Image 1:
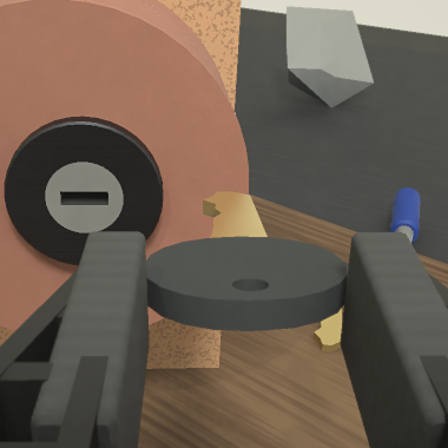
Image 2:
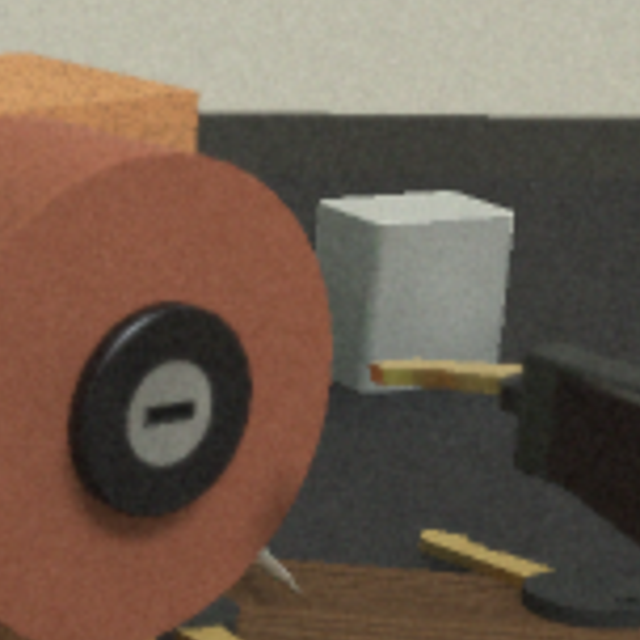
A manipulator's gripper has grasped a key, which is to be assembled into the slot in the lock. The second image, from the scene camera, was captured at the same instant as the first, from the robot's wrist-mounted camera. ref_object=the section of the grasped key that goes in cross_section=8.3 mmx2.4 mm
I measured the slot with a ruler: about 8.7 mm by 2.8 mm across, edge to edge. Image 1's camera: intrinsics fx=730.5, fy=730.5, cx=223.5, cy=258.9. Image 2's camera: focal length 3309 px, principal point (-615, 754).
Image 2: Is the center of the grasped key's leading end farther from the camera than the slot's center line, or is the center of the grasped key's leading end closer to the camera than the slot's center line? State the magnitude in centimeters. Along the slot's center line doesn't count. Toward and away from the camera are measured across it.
2.10 cm farther
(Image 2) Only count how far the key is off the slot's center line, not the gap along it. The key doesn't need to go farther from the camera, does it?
No, it doesn't.
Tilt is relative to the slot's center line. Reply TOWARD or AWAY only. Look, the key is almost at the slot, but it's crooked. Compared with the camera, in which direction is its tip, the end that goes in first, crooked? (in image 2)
AWAY
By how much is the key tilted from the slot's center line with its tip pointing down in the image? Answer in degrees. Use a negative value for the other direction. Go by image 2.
8.5
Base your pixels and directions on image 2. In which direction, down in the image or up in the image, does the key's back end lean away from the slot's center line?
Up
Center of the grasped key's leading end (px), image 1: (224, 198)
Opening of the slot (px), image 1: (84, 198)
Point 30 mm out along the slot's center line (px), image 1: (71, 277)
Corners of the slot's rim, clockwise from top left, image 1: (60, 191), (108, 191), (108, 205), (61, 205)
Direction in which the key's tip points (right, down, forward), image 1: [-0.06, -0.31, 0.95]
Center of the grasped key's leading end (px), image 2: (377, 371)
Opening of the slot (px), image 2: (169, 413)
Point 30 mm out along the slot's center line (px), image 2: (323, 467)
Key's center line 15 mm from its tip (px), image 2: (454, 376)
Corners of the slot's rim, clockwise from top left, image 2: (144, 407), (195, 399), (194, 419), (143, 427)
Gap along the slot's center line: 1.24 cm
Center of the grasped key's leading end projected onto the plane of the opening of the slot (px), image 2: (313, 351)
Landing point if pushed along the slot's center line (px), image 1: (217, 171)
